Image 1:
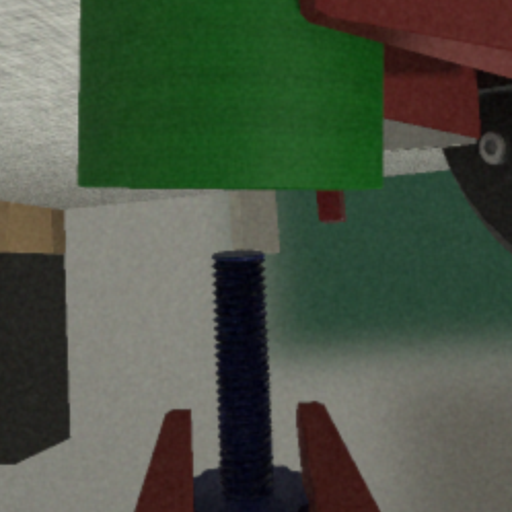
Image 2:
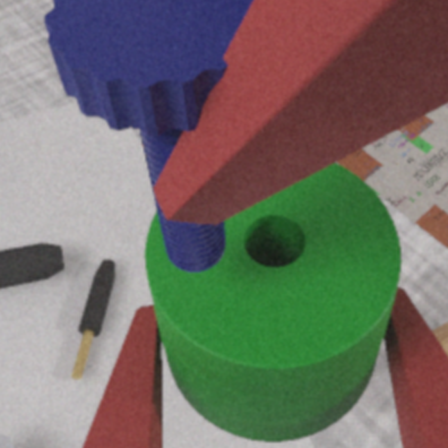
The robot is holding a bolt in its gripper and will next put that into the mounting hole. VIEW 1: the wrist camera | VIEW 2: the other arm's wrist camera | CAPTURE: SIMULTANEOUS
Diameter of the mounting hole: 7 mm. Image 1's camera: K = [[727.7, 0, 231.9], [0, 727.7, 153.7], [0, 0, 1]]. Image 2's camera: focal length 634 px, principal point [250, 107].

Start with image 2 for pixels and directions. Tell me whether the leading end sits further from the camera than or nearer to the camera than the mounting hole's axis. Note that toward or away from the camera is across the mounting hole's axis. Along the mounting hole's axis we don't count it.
Nearer
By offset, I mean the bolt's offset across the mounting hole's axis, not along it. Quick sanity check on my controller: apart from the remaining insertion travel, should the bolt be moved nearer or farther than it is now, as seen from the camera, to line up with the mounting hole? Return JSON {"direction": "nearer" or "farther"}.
{"direction": "farther"}
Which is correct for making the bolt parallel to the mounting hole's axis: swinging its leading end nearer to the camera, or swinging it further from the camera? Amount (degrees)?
Nearer, 3.2 degrees
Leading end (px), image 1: [237, 253]
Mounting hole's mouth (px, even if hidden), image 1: [231, 187]
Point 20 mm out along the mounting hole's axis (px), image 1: [229, 400]
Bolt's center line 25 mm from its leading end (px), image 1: [247, 485]
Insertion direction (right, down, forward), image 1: [0.01, -1.00, 0.04]
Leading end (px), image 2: [196, 246]
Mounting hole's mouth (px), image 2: [274, 240]
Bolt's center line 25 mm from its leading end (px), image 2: [167, 59]
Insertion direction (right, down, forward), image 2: [0.01, 0.72, 0.70]
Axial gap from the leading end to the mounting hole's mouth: 7.2 mm
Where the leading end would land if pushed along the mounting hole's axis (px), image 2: [201, 284]
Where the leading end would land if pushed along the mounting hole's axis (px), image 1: [238, 186]
